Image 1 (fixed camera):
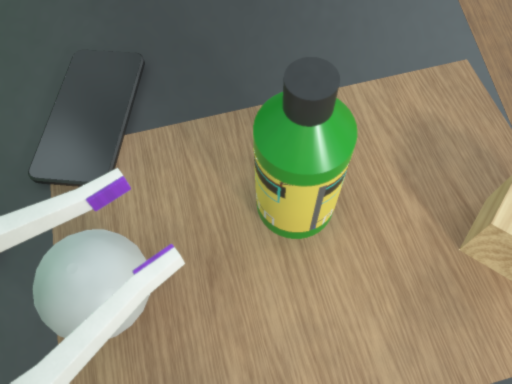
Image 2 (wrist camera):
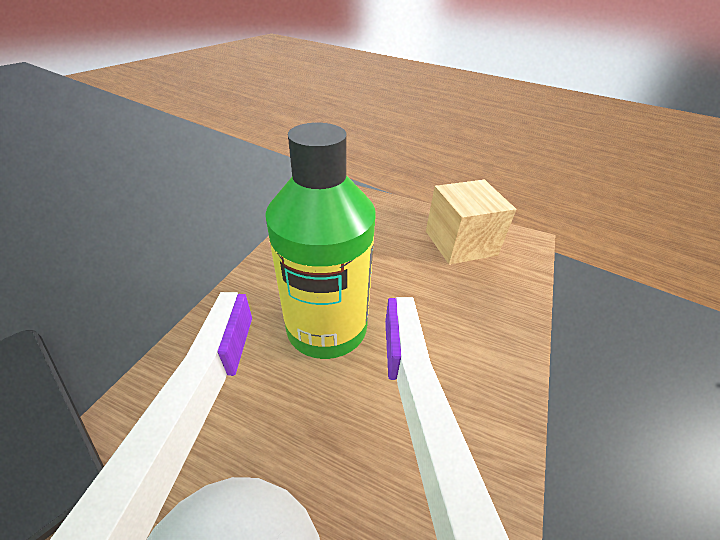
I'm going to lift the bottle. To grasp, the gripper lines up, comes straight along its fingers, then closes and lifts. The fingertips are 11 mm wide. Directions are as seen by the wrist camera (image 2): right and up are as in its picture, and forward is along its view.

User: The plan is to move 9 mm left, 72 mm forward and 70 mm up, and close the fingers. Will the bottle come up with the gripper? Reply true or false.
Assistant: true

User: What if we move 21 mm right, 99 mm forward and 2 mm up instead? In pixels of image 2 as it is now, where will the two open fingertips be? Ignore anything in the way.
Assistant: [341, 284] and [410, 286]

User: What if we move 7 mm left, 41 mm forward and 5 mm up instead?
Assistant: [263, 282] and [360, 285]

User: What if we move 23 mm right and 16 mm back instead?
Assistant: [327, 312] and [488, 316]

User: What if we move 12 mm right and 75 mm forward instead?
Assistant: [320, 290] and [399, 292]

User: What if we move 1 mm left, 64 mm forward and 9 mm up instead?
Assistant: [289, 271] and [373, 274]

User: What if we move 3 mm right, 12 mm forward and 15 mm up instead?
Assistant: [270, 254] and [393, 258]

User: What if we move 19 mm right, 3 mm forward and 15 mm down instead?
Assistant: [317, 356] and [449, 359]
